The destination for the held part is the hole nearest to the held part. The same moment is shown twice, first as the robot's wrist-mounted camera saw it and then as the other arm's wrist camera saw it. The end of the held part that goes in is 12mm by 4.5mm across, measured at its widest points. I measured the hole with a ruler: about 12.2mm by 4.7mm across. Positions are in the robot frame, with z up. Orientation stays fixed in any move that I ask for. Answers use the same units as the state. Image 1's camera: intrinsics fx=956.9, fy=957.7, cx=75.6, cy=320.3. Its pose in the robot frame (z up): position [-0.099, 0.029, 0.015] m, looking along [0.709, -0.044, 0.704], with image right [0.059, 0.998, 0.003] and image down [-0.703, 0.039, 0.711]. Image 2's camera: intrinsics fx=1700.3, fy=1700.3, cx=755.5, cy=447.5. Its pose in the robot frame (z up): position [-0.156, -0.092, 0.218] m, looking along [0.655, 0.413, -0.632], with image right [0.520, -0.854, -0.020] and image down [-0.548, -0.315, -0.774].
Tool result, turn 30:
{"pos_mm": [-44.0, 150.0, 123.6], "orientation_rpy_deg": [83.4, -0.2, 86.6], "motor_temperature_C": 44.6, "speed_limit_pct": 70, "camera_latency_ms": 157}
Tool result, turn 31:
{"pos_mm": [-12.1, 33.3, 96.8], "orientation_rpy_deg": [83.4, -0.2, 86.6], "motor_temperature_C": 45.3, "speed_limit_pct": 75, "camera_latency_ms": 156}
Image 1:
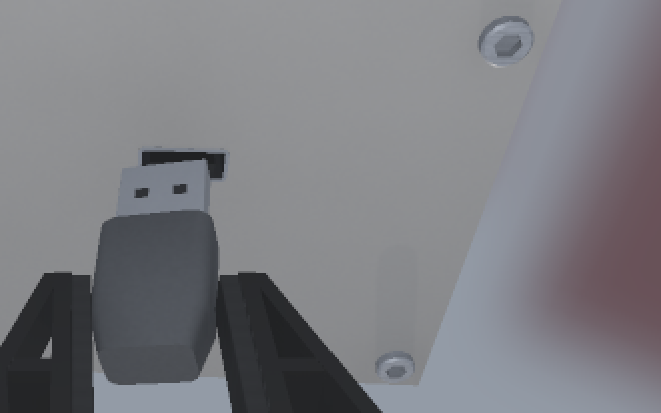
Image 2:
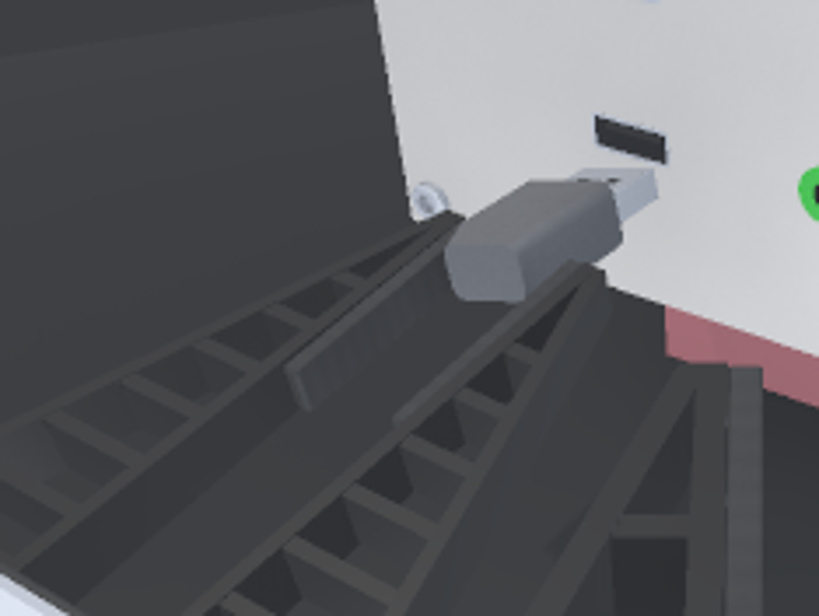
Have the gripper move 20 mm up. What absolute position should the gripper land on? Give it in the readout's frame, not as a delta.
[-12.1, 33.3, 116.8]
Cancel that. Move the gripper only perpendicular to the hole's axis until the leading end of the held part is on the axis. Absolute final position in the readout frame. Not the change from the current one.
[-12.1, 35.9, 99.7]
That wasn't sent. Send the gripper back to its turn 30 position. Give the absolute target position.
[-44.0, 150.0, 123.6]
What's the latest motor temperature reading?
45.3 C
